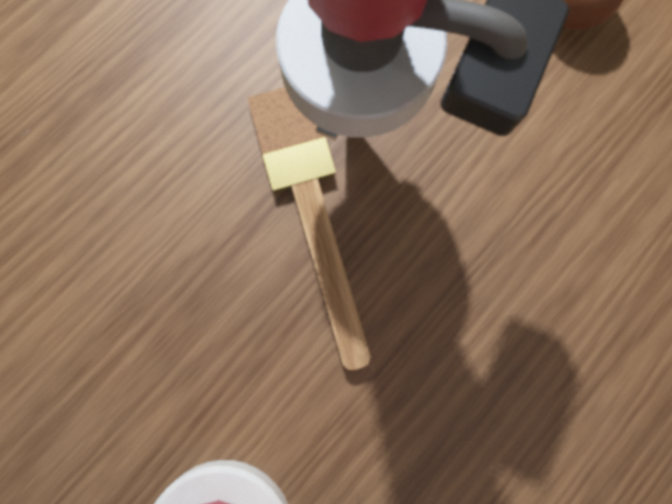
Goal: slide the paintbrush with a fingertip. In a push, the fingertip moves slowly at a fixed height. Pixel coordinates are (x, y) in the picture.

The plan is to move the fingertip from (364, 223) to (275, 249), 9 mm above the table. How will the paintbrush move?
It slides, and turns clockwise by about 30° (seen from above).
